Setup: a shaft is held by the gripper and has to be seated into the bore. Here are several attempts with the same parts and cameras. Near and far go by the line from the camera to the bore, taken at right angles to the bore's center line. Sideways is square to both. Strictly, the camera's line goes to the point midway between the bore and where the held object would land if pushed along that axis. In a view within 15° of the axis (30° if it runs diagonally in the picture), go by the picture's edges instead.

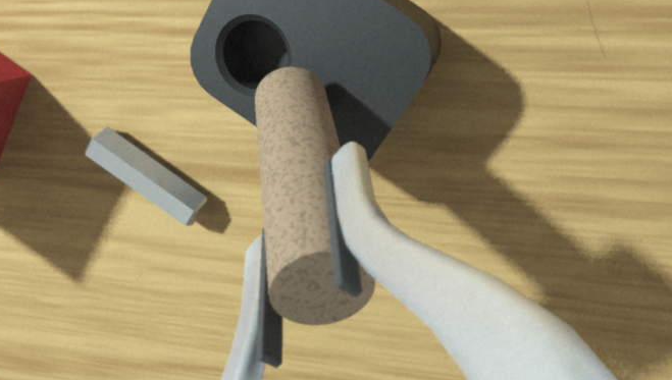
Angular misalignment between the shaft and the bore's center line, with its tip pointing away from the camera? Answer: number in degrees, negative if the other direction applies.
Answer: 13
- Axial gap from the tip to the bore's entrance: 7.2 mm

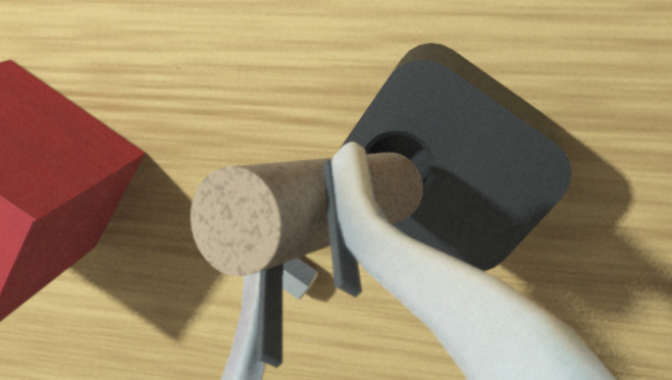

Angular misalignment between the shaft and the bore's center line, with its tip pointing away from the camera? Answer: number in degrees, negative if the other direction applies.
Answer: 10
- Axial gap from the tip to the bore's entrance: 16.1 mm

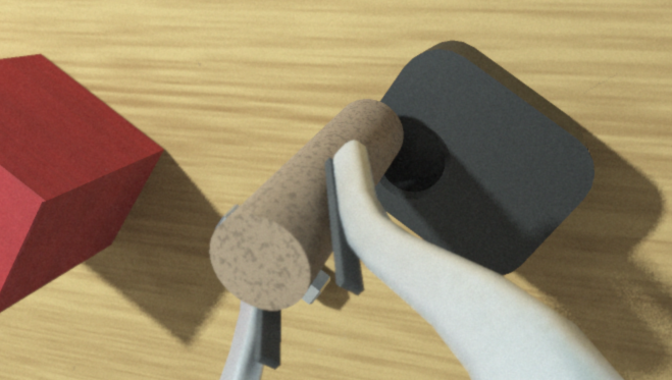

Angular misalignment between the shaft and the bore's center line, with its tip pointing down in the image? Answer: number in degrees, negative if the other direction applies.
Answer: -7
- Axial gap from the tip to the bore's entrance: 9.8 mm

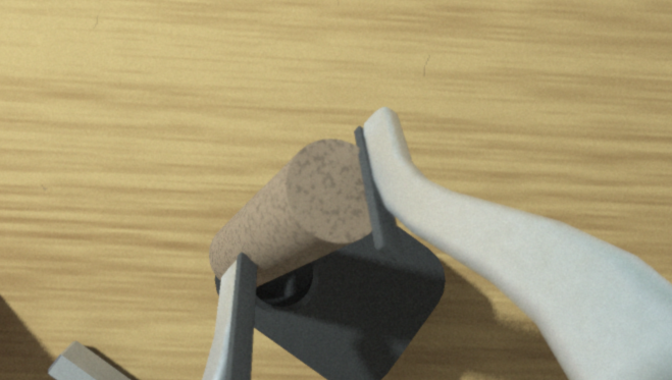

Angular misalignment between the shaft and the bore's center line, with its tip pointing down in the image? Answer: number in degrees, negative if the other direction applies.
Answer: 17

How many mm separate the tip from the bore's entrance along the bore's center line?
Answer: Hard to tell from nearly end-on: roughly 4 to 22 mm. A side view would help.

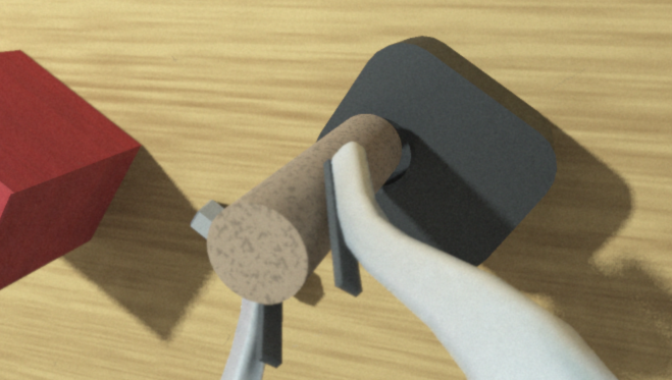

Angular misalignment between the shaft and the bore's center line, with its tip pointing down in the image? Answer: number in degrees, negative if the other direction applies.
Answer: -2
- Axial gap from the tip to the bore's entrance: 8.0 mm

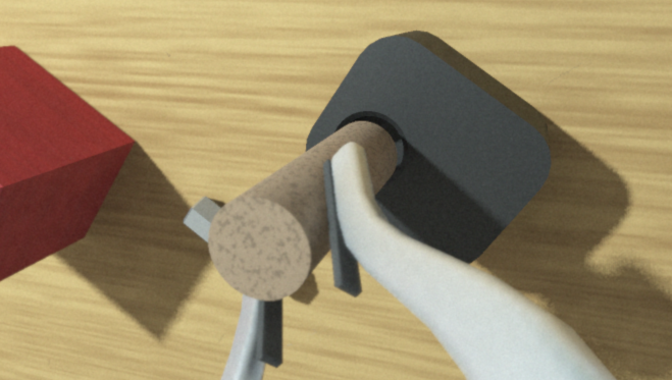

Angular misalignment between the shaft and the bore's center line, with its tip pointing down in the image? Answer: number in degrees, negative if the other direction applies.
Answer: 0
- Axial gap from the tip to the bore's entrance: 5.8 mm

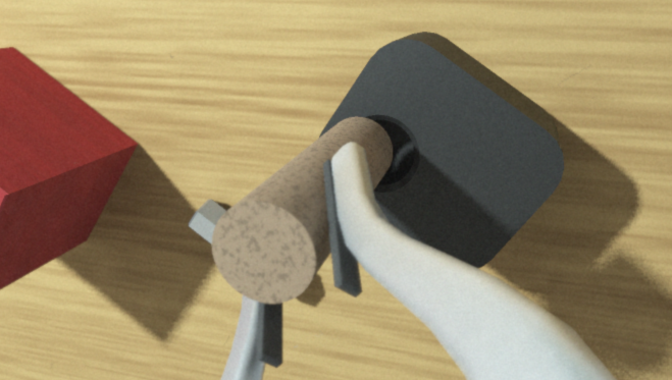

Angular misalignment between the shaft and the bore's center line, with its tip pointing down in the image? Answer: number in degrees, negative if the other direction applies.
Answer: -1
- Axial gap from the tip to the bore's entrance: 5.0 mm

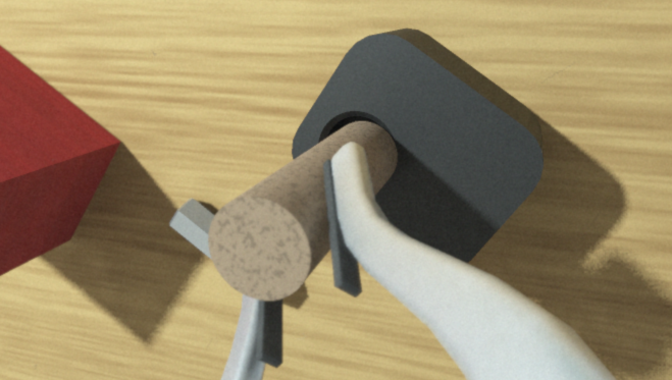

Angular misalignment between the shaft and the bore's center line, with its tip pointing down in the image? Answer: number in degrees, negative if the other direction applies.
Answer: 0
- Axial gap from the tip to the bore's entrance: 0.2 mm
